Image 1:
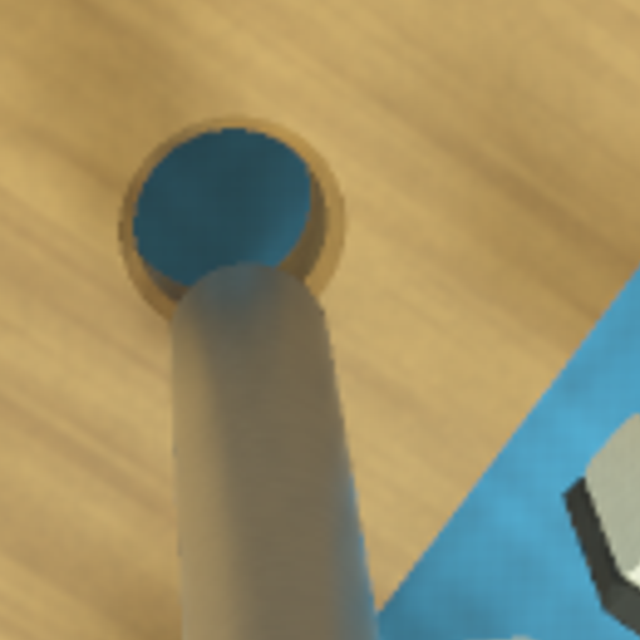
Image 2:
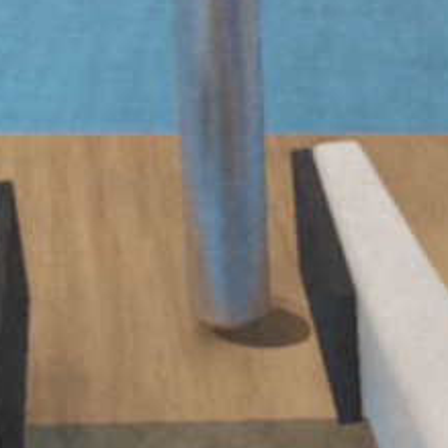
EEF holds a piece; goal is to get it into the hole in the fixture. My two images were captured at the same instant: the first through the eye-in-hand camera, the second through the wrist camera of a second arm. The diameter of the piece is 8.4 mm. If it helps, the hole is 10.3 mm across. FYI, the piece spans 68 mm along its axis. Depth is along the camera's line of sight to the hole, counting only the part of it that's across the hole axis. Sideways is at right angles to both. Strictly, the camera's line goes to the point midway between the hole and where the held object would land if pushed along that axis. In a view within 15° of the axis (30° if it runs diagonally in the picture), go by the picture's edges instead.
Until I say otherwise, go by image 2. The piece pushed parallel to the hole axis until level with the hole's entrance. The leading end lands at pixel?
(228, 336)
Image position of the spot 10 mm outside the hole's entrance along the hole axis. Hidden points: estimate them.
(267, 231)
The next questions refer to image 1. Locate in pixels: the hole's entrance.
(233, 229)
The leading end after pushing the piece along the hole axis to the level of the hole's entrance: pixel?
(241, 321)
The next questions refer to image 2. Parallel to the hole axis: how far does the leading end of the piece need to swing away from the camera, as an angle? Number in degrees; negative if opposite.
5
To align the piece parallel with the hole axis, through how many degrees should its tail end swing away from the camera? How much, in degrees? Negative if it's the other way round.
-5
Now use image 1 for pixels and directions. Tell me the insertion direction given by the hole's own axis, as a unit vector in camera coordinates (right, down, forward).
[-0.21, -0.43, 0.88]
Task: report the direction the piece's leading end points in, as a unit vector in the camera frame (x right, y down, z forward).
[-0.09, -0.44, 0.89]
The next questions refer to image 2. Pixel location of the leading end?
(229, 314)
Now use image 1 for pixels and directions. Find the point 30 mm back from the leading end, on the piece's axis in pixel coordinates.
(271, 551)
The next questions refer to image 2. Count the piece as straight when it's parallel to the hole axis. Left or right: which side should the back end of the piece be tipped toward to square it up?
Right
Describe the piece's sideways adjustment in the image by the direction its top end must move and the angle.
Right, 5°
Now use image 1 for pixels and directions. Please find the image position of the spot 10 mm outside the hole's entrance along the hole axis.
(263, 286)
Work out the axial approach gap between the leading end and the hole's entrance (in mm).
2 mm
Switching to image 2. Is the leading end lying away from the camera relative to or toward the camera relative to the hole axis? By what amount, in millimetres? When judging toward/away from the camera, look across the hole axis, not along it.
toward, 4 mm
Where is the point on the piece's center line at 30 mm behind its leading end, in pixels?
(215, 19)
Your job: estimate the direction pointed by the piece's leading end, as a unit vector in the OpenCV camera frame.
[0.04, 0.94, 0.34]
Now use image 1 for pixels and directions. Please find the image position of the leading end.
(248, 336)
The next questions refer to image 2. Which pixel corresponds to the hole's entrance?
(262, 320)
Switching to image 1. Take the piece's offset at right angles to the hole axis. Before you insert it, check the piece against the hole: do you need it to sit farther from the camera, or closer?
Closer
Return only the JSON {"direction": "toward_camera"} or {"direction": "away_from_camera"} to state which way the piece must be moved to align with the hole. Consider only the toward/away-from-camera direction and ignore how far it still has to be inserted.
{"direction": "toward_camera"}
